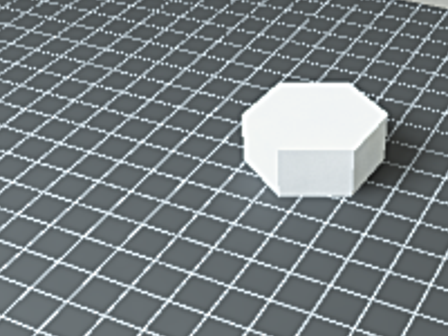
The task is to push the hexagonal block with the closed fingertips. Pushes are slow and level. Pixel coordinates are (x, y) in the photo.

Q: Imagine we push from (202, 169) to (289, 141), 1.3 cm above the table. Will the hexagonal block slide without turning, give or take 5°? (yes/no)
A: yes
